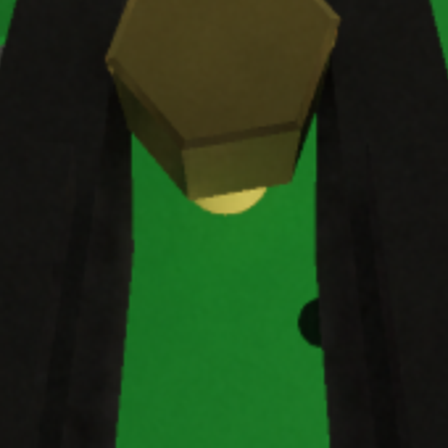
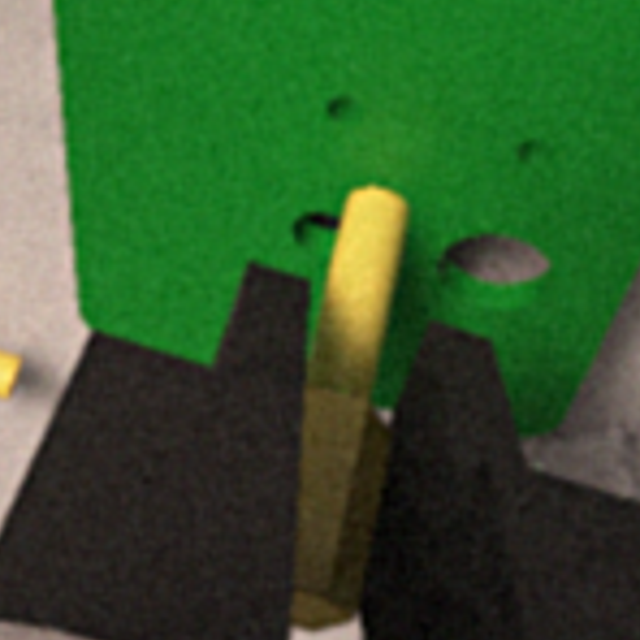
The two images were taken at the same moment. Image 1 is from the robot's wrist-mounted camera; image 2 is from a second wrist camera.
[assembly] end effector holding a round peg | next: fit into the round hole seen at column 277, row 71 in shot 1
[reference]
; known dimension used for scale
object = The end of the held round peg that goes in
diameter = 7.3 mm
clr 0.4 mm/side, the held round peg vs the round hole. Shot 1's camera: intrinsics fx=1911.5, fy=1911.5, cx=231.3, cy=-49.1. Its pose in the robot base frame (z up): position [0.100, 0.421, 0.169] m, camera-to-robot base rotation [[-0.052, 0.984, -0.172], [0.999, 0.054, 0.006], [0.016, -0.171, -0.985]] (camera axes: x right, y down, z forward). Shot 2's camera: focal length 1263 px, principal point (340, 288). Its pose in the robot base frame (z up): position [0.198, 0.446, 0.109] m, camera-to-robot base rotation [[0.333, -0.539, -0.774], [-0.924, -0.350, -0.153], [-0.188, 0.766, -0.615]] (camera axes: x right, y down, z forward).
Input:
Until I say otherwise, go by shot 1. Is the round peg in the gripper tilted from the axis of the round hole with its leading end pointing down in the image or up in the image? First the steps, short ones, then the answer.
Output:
Leading end at (225, 169)
30 mm back along its center line: (224, 98)
If it were straight, that would be at (231, 142)
The difference has a component of 44.2 px up in the image
At about 14.99 px/mm, that's 44.2 / 14.99 = 2.9 mm
Its back end leans asin(2.9 / 30) = 6° that way, so its leading end points down in the image
Answer: Down
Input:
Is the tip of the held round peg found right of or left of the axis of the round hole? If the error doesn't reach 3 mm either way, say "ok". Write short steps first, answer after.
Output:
Leading end at (225, 169), round hole at (277, 71)
Gap along the axis ≈ 0.5 mm
Pushed straight in, it lands at (225, 169)
Its miss has a component of 51.6 px left
Scale that way ≈ 12.09 px/mm
Offset = 51.6 / 12.09 = 4.3 mm
Answer: Left
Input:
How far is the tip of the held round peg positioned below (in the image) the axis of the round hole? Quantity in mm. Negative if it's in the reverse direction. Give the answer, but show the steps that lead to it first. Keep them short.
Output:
Leading end at (225, 169), round hole at (277, 71)
Gap along the axis ≈ 0.5 mm
Pushed straight in, it lands at (225, 169)
Its miss has a component of 98.7 px down in the image
Scale that way ≈ 12.1 px/mm
Offset = 98.7 / 12.1 = 8.2 mm
Answer: +8.2
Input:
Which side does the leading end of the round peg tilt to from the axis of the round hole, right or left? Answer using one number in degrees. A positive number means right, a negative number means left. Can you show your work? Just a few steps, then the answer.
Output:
Leading end at (225, 169)
30 mm back along its center line: (224, 98)
If it were straight, that would be at (231, 142)
The difference has a component of 7.0 px left
At about 14.98 px/mm, that's 7.0 / 14.98 = 0.5 mm
Its back end leans asin(0.5 / 30) = 1° that way, so its leading end points right
Answer: +1
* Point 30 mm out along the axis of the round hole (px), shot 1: (294, 22)
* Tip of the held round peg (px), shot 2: (378, 209)
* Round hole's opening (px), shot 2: (325, 235)
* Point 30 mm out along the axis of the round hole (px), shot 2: (269, 444)
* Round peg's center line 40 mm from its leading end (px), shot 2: (303, 528)
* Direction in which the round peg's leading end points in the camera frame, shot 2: [0.20, -0.82, 0.53]
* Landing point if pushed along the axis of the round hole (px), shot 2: (379, 205)
